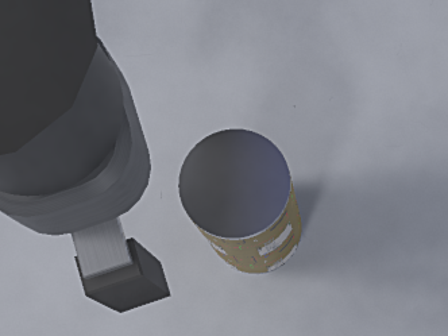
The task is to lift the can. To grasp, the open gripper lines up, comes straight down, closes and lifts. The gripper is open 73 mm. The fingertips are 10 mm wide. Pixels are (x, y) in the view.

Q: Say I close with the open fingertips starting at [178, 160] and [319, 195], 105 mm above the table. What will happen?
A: It's held firmly, and lifts cleanly.
